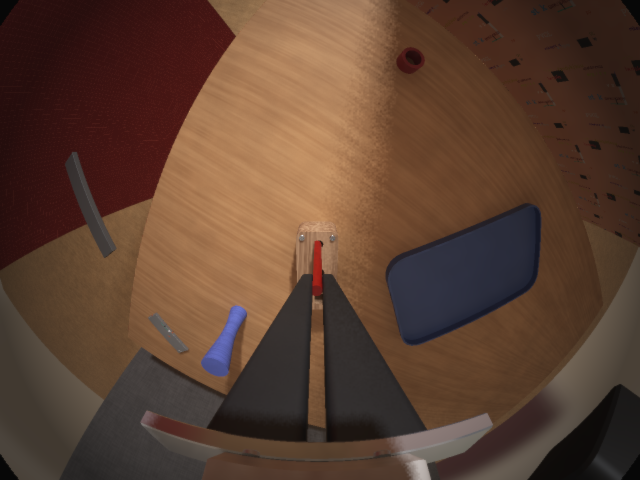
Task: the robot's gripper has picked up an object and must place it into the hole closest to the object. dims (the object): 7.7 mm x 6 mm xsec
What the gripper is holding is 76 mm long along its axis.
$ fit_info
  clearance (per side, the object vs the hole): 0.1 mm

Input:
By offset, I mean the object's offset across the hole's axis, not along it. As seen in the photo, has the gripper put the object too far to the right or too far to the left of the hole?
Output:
It has put it too far to the left.
